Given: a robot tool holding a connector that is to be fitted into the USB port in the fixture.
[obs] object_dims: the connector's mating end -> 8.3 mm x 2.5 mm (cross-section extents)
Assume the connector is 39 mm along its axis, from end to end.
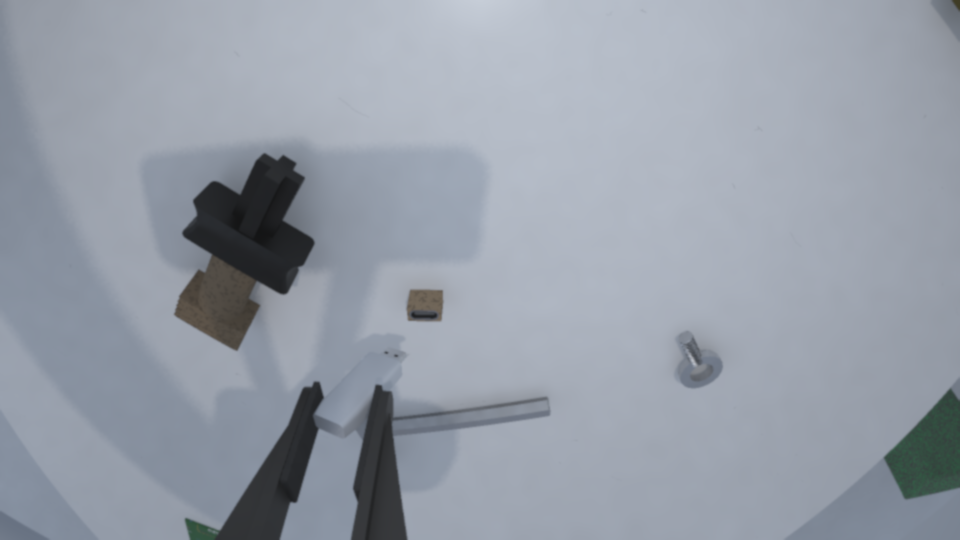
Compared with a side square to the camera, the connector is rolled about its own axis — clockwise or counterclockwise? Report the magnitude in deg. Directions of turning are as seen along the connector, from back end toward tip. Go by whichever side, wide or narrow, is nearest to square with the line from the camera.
35° counterclockwise
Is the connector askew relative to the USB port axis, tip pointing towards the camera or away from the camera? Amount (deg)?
3° away
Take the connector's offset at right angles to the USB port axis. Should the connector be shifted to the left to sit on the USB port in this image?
No
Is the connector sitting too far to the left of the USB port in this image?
Yes
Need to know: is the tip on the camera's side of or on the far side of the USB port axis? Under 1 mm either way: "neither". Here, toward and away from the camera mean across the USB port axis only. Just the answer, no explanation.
far side
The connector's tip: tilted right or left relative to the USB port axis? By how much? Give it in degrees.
23° right
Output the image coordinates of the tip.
(396, 351)
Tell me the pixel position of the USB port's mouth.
(424, 315)
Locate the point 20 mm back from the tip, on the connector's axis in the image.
(363, 387)
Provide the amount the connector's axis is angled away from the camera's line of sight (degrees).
48
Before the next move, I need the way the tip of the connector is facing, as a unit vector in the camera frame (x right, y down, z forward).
[0.37, -0.42, 0.83]
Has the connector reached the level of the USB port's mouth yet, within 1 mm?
no
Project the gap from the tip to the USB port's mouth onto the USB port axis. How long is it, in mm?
9 mm
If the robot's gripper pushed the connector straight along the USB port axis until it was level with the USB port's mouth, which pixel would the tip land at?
(399, 334)
